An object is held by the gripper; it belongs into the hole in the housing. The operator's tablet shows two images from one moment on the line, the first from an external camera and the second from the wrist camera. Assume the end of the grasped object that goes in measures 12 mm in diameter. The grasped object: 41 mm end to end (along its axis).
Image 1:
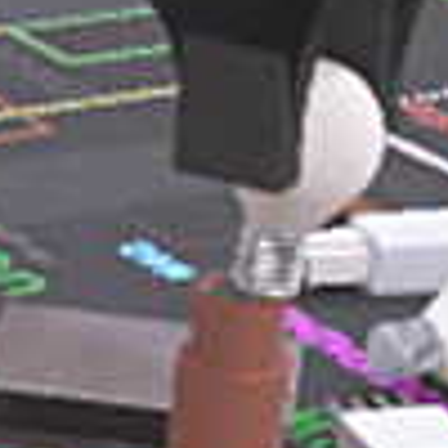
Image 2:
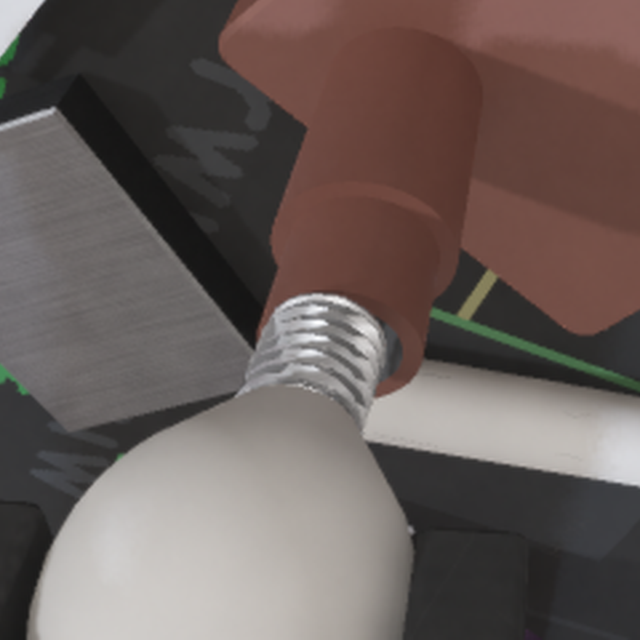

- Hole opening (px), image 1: (242, 288)
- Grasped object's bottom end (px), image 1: (264, 283)
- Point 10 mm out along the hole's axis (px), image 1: (248, 235)
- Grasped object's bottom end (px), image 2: (327, 337)
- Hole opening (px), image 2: (340, 347)
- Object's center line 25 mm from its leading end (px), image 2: (243, 572)
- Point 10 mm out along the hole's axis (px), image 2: (318, 436)
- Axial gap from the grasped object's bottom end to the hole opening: 1.8 mm
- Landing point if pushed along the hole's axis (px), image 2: (331, 322)
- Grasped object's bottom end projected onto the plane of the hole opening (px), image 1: (263, 293)
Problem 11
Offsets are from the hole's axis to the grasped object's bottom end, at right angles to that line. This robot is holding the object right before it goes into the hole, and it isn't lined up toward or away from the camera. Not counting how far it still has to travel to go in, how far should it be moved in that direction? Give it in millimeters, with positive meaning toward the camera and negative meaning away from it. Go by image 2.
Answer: -3.5 mm
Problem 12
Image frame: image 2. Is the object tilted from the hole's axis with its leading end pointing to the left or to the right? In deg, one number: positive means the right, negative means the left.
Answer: 3
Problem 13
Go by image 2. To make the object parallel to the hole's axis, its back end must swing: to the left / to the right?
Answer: Right
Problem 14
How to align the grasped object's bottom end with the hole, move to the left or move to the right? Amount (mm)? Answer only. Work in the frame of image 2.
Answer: Right, 1.5 mm
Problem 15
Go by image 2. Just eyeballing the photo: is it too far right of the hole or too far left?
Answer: It's too far left.
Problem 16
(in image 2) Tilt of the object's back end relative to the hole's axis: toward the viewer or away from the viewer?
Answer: Toward
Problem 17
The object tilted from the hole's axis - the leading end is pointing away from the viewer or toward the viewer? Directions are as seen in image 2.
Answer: Away
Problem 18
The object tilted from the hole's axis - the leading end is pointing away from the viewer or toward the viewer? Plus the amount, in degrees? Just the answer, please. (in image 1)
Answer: Away, 1 deg
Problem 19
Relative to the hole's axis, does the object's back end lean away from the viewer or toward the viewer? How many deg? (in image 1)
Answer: Toward, 1 deg
